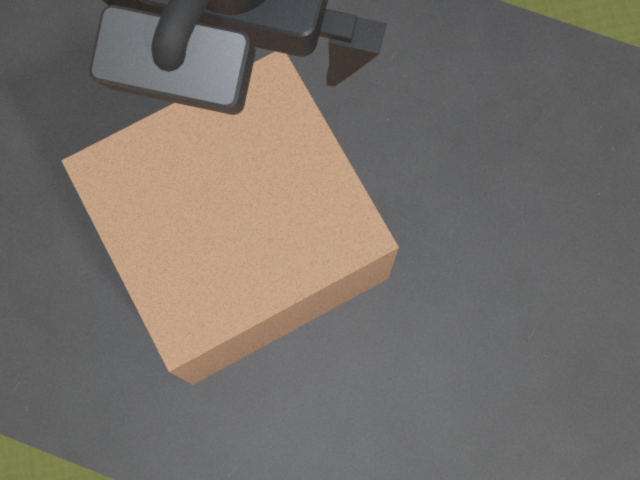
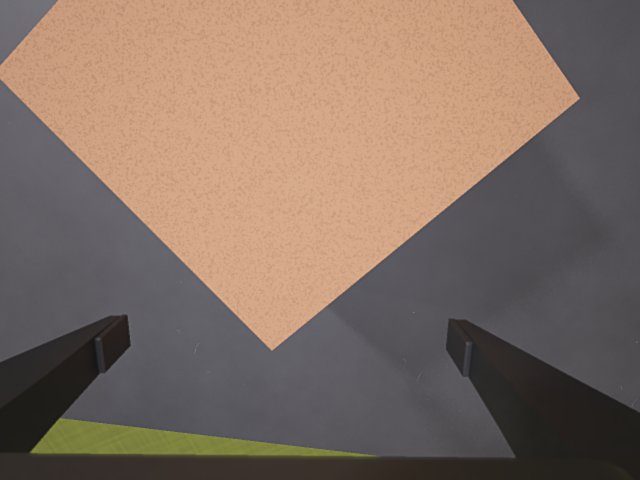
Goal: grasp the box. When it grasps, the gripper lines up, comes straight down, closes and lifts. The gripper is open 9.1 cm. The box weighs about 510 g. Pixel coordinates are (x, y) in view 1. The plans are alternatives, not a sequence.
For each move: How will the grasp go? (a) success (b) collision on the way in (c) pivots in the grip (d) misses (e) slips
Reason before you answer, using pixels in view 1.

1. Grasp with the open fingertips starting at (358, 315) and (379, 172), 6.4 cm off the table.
Way in: clear.
The fingers overlap it by 3.4 cm from their tips.
They meet a corner or a slope.
That's too steep for friction to hold.
Answer: e

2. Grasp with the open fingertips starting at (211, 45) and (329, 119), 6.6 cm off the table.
Way in: clear.
The fingers overlap it by 3.2 cm from their tips.
They meet a corner or a slope.
That's too steep for friction to hold.
Answer: e
